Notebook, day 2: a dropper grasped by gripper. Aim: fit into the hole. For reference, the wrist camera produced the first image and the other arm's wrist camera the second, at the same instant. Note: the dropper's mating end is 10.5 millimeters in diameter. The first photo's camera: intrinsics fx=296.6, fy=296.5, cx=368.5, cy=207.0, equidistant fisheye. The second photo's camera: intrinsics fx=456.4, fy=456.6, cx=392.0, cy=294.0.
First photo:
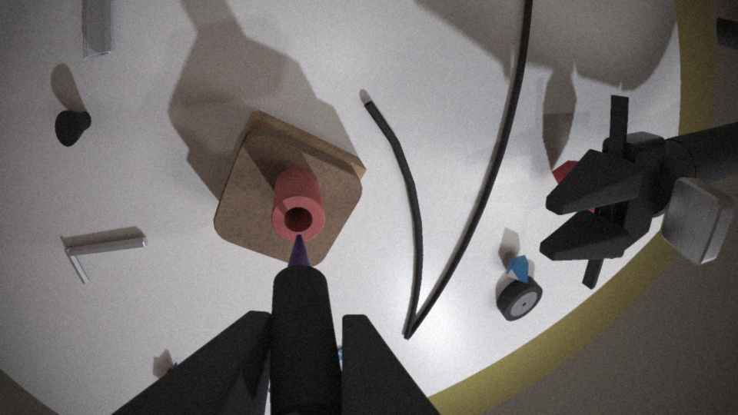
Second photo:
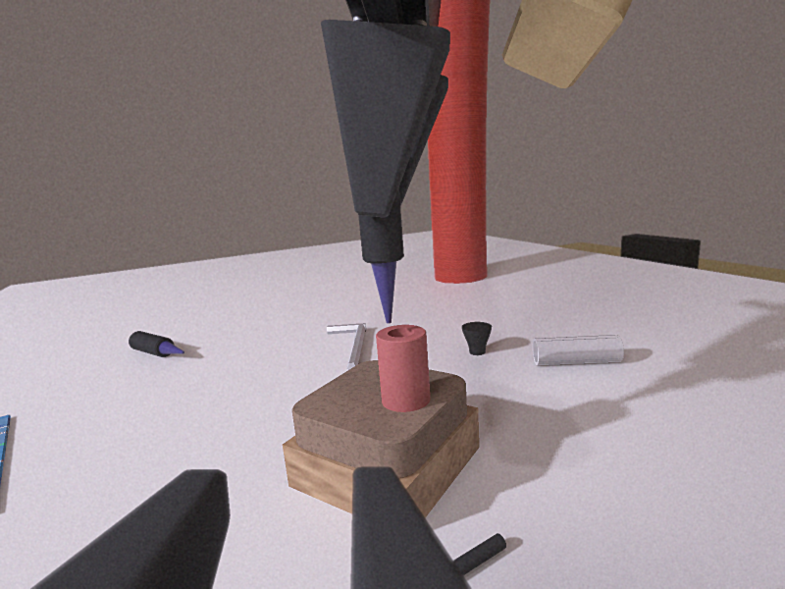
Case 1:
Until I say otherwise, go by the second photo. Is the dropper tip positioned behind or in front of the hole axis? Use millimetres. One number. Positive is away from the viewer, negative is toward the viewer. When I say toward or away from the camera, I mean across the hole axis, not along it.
1
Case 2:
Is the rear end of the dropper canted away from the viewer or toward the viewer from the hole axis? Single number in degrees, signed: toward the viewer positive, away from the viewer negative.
-1
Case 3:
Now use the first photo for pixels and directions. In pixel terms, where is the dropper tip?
(299, 236)
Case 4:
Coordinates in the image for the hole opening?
(298, 219)
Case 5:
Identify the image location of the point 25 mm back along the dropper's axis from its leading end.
(300, 282)
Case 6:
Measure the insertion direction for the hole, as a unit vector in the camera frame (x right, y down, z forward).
[-0.23, -0.47, 0.86]
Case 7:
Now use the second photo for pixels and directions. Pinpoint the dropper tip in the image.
(388, 322)
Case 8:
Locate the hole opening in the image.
(400, 332)
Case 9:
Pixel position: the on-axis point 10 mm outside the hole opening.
(399, 308)
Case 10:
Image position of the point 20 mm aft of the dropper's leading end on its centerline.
(384, 274)
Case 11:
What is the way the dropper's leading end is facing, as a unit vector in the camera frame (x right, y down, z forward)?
[0.08, 0.97, 0.23]
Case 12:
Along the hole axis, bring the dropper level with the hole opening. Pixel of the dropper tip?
(389, 332)
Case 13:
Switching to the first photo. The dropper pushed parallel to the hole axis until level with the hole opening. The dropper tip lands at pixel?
(298, 230)
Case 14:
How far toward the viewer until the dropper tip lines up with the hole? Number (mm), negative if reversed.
5
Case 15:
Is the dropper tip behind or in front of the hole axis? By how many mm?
Behind, 5 mm
